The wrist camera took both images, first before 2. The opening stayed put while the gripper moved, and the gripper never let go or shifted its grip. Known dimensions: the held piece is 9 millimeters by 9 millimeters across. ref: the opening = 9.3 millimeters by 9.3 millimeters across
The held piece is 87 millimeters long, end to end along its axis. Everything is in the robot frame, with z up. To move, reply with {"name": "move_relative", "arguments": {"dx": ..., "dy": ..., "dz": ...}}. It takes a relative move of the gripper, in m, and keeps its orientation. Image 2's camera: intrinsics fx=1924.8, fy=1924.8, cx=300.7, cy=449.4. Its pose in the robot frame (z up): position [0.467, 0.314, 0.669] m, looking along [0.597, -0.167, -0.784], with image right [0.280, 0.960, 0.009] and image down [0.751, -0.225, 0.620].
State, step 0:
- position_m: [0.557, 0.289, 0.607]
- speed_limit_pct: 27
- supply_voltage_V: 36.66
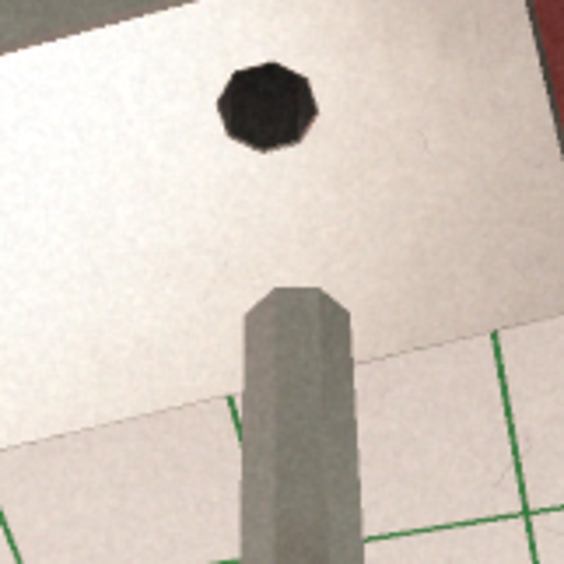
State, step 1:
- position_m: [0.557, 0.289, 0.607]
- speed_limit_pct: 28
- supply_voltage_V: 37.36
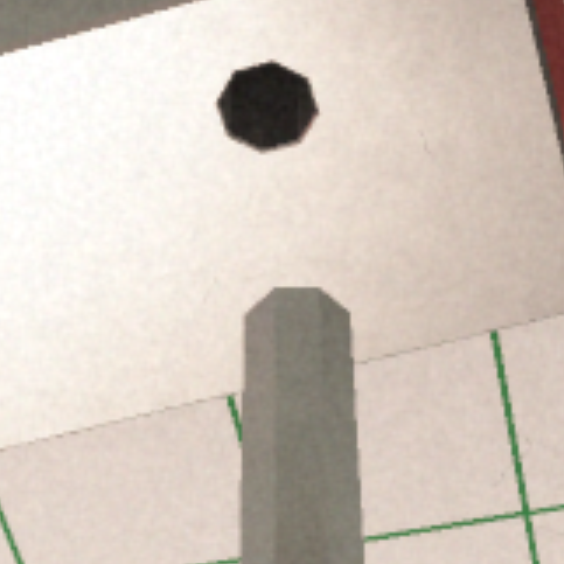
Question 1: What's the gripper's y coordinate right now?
0.289
